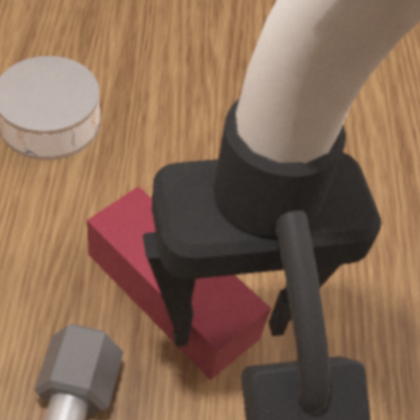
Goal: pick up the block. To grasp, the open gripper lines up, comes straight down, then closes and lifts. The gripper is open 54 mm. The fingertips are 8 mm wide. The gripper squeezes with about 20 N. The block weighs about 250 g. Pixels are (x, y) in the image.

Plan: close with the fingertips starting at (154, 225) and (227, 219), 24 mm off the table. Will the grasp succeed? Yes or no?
No
